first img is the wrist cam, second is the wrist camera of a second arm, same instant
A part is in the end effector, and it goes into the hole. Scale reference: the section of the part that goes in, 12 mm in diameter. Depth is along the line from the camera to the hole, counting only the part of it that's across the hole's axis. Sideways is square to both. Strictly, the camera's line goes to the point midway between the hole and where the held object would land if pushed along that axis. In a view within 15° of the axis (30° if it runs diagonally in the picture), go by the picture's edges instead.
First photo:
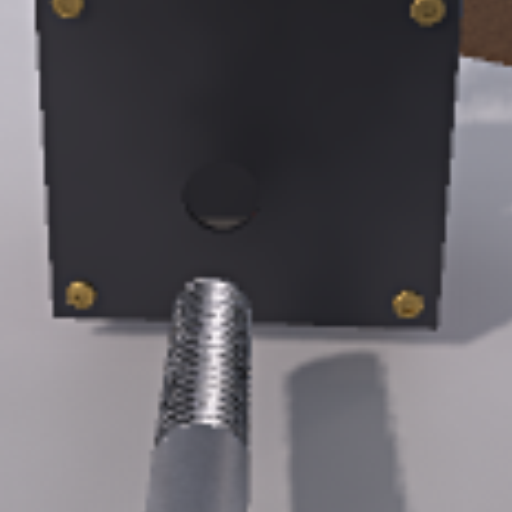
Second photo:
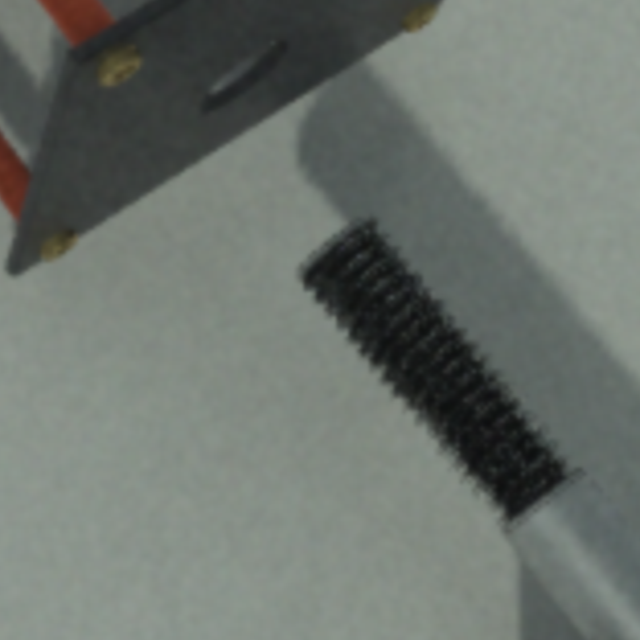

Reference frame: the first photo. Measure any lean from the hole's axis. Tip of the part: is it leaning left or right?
Left.

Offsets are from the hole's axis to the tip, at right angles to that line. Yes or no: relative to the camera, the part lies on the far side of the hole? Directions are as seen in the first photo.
Yes

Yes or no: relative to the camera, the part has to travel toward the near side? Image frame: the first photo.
Yes

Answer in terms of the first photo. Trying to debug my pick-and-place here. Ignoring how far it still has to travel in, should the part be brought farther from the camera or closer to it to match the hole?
Closer
